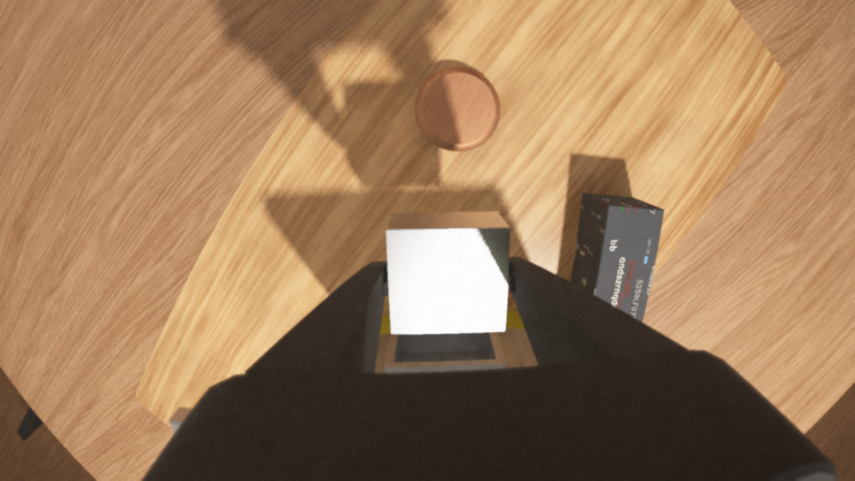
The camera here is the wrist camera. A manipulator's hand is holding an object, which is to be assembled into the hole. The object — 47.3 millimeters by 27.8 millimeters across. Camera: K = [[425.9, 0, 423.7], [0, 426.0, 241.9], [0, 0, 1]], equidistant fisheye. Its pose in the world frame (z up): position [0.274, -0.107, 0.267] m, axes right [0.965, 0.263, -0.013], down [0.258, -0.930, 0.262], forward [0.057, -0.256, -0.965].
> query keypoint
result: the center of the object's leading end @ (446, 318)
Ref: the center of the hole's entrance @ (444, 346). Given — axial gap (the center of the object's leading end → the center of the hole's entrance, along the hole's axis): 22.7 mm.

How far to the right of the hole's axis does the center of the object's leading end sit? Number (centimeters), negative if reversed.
0.1
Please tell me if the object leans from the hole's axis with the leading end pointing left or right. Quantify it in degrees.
left, 1°
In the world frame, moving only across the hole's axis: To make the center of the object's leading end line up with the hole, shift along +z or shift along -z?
-z
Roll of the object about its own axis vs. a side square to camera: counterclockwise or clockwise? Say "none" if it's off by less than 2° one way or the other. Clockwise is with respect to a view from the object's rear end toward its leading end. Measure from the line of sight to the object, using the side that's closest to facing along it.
counterclockwise
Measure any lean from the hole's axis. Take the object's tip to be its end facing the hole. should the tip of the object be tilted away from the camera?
no
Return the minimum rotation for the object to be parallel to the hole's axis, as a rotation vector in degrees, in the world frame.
[-2, -1, 1]
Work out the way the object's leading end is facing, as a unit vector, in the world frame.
[0.28, -0.96, -0.03]
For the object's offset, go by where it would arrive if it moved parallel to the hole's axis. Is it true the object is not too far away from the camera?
Yes
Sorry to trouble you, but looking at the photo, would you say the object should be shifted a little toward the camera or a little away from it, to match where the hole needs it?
away
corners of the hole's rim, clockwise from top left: (397, 334), (488, 331), (496, 359), (393, 362)
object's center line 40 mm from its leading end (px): (446, 231)
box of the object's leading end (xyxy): [391, 303, 504, 334]
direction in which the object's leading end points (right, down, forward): [0.02, 0.96, 0.29]
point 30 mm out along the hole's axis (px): (443, 290)
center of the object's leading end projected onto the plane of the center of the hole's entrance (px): (447, 361)
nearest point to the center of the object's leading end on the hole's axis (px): (443, 305)
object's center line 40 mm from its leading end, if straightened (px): (445, 230)
